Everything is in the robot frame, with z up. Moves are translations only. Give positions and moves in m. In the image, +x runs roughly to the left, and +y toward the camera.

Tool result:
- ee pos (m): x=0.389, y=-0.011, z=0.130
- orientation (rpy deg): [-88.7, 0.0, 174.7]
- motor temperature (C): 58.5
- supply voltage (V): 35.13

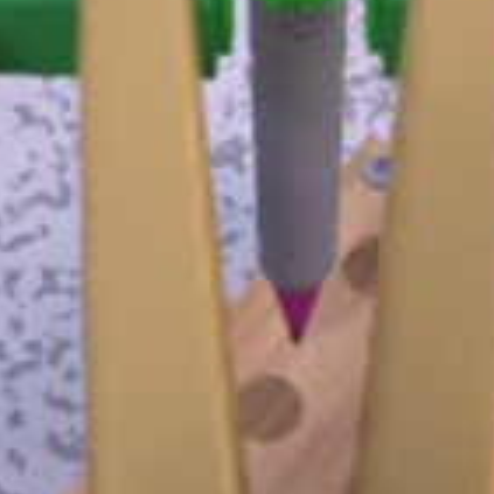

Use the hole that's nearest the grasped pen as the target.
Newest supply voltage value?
35.13 V
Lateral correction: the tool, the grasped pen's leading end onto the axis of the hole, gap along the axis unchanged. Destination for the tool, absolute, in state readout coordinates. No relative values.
x=0.394, y=-0.003, z=0.130
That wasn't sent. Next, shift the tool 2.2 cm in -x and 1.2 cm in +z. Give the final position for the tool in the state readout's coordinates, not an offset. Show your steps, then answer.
Now at x=0.389, y=-0.011, z=0.130
Move by x=-0.022, y=0.000, z=0.012
x: 0.389 - 0.022 = 0.367
y: -0.011 + 0.000 = -0.011
z: 0.130 + 0.012 = 0.142
So: x=0.367, y=-0.011, z=0.142
